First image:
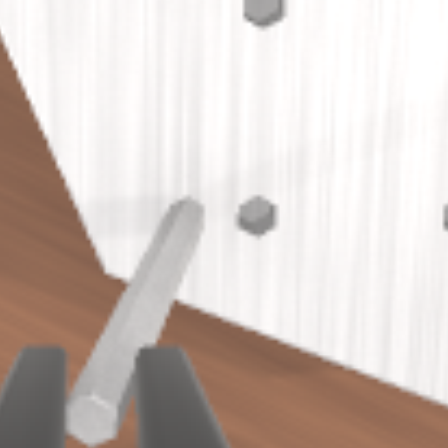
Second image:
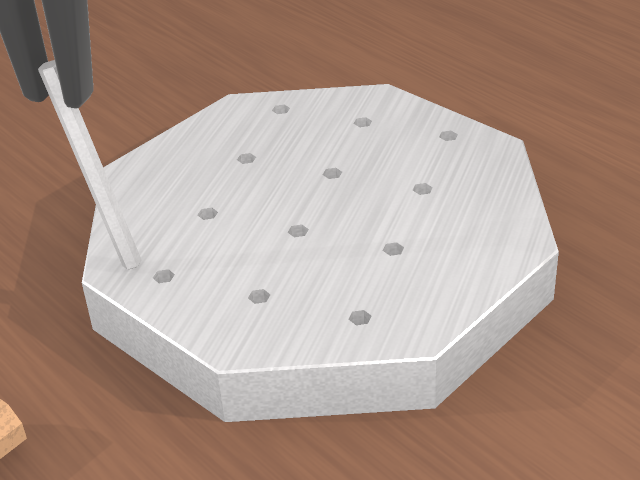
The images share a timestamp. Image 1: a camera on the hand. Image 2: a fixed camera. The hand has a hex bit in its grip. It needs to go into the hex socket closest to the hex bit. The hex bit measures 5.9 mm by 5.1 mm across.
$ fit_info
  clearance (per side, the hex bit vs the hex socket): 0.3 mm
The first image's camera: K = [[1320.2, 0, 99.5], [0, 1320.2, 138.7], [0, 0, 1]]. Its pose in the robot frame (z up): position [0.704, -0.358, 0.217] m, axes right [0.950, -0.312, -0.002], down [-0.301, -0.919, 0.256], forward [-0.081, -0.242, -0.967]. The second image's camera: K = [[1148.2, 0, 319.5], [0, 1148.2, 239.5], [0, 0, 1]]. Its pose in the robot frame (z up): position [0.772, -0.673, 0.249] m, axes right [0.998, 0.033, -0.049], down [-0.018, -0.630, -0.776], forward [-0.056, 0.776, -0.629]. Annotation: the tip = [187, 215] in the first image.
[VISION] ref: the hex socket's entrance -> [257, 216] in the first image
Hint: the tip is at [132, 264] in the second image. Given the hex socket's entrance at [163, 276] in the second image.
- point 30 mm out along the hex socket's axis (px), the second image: [149, 193]
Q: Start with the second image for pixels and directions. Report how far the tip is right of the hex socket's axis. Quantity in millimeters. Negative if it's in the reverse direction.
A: -8
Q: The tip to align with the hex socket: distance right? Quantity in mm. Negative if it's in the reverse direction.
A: 8
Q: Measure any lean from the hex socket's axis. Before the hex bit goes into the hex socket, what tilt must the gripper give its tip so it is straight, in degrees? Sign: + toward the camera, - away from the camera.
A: -6.6°
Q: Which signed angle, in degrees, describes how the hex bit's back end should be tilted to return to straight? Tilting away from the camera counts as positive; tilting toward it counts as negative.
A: -6.6°
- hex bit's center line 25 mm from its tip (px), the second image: [103, 194]
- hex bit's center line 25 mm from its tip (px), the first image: [159, 274]
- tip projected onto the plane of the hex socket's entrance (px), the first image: [187, 211]
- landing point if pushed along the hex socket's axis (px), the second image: [133, 268]
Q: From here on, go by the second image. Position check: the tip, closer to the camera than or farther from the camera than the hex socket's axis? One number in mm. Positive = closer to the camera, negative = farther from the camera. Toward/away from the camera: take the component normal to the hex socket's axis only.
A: -6
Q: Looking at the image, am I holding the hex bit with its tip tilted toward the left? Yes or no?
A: No
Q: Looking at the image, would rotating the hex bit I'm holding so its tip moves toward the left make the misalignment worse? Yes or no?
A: No
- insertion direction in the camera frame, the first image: [0.00, -0.26, 0.97]
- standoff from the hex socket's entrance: 2 mm
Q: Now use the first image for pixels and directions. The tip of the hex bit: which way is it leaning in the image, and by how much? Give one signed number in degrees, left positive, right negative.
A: -11.4°
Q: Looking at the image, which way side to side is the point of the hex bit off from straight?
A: Right
